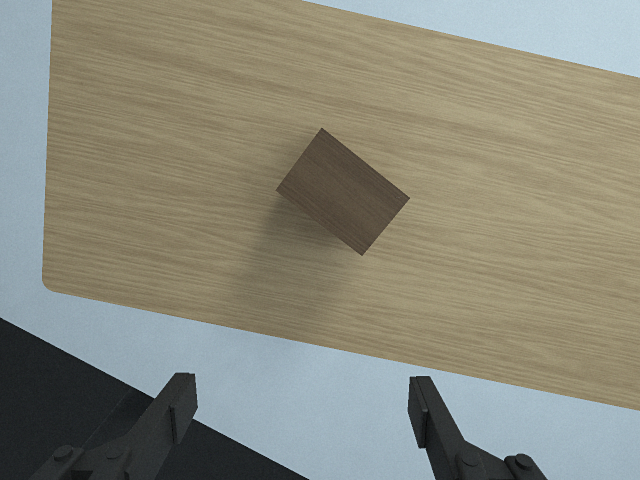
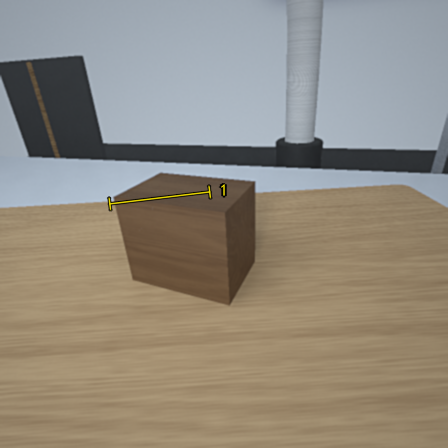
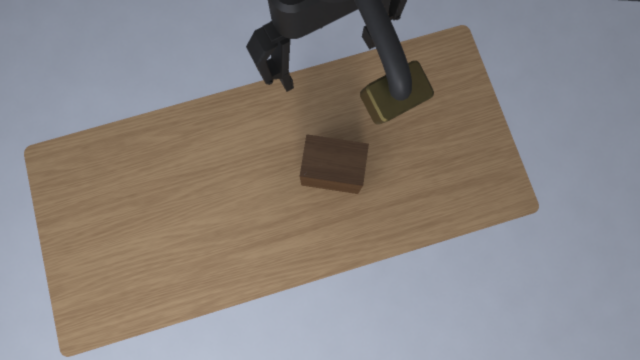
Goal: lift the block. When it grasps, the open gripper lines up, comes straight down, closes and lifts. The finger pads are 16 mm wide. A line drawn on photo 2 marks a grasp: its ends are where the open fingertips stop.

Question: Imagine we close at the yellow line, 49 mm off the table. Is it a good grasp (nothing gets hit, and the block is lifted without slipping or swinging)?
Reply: No.
